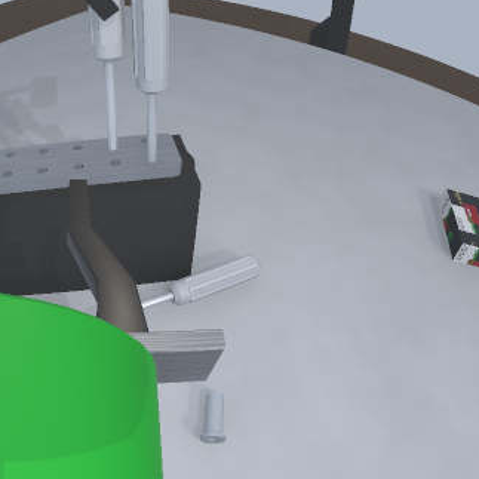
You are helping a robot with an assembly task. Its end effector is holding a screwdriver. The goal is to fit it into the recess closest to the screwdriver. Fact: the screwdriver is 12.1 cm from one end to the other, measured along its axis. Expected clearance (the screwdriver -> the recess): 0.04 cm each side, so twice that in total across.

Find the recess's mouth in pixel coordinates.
[115, 162]
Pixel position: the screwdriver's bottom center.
[113, 149]
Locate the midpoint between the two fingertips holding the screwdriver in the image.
[108, 6]
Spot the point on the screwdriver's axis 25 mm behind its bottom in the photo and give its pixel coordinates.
[111, 108]
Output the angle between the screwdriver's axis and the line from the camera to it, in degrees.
66
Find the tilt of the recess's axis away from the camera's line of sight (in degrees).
55
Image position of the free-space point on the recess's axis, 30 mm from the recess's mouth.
[112, 119]
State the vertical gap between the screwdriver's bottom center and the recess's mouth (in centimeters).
1.01
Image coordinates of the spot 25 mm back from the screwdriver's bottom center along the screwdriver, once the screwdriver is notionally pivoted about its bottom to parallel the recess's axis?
[110, 111]
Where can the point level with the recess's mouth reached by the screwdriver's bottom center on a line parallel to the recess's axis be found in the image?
[113, 163]
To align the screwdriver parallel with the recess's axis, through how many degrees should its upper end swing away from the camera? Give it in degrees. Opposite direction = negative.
-9
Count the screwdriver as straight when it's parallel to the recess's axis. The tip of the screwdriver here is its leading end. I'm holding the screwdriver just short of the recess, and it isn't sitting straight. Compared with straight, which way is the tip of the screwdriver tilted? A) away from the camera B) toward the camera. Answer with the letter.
B
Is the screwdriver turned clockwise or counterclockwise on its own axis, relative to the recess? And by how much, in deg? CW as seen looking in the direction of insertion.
Can't tell exactly from this view: probably between 49° clockwise and 15° counterclockwise. A closer look or another angle would help.
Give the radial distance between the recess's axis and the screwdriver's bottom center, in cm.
0.10
